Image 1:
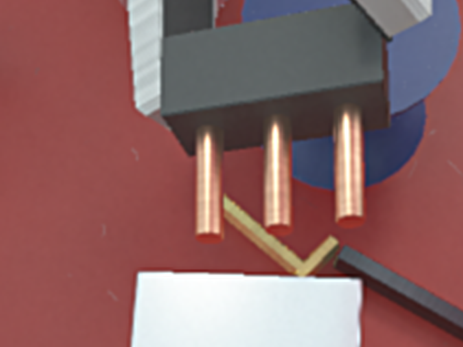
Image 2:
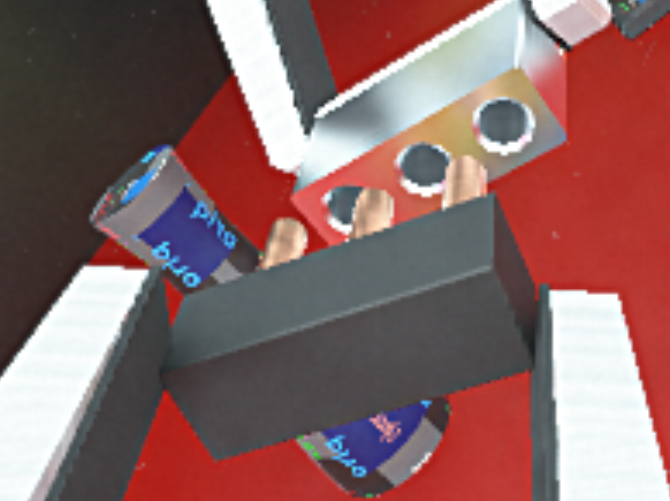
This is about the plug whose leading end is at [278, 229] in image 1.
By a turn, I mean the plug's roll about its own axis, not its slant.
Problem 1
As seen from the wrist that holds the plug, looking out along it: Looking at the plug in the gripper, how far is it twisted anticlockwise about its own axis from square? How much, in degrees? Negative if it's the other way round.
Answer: 24
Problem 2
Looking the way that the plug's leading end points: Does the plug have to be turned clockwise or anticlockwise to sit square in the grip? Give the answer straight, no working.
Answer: clockwise
